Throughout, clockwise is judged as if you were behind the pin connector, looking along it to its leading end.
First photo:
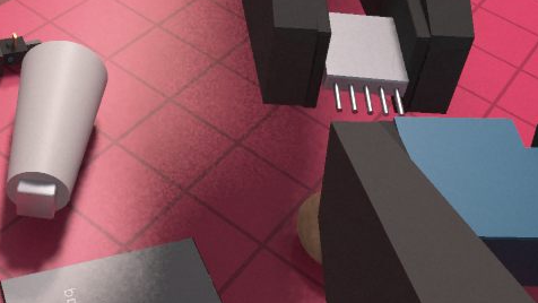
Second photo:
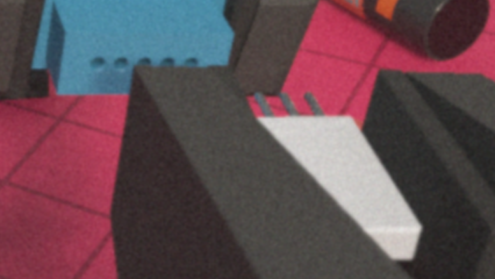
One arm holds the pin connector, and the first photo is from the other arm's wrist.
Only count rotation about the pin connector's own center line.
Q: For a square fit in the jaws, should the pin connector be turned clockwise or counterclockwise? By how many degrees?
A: 3° clockwise
